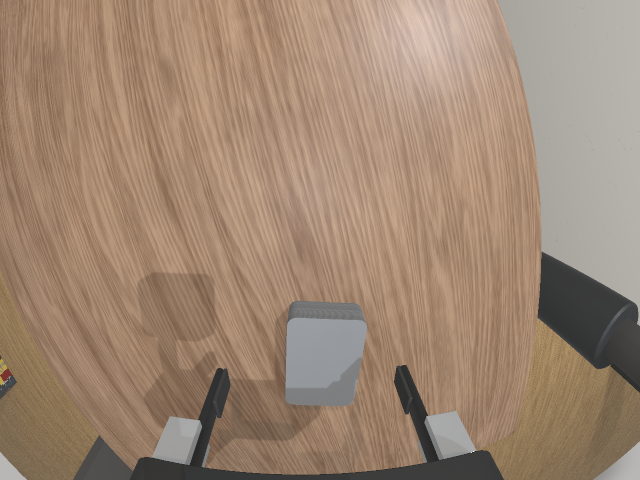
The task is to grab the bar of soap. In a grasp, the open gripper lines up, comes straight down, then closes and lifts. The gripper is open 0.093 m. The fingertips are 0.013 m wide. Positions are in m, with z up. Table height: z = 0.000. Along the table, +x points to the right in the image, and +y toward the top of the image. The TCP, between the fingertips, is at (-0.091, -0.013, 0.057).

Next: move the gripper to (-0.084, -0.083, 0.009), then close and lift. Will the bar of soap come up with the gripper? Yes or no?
No
